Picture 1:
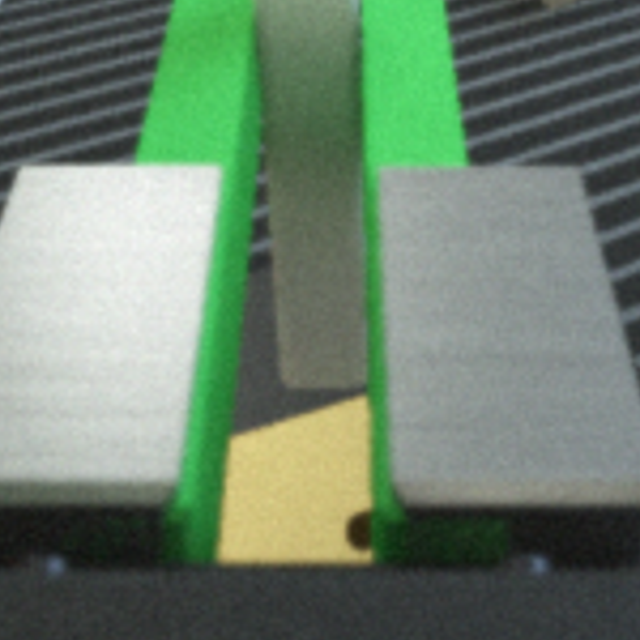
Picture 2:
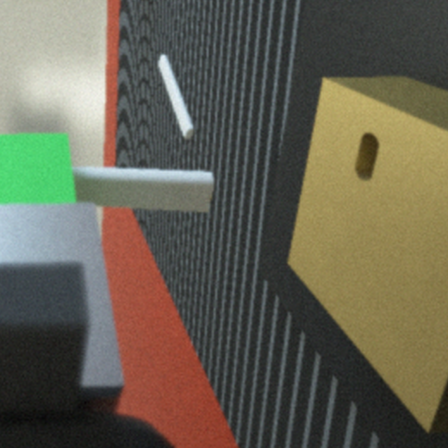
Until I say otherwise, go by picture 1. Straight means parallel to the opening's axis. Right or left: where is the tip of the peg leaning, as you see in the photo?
right

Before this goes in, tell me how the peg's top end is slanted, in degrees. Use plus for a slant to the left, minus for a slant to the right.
+3°

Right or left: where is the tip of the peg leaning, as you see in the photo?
right

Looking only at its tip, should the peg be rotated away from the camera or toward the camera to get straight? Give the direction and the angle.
Away from the camera, 6°

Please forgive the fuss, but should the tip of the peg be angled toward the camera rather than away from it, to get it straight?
No

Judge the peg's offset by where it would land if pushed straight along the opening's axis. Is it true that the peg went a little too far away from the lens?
No

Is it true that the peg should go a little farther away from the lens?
Yes

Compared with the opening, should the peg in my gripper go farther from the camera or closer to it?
It should go farther from the camera.

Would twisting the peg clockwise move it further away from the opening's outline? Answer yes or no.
Yes

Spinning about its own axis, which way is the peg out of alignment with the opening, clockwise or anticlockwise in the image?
It's out clockwise.

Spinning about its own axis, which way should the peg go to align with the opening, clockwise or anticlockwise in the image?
It should go anticlockwise.

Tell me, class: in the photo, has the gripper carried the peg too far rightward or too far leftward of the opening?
It has carried it too far leftward.
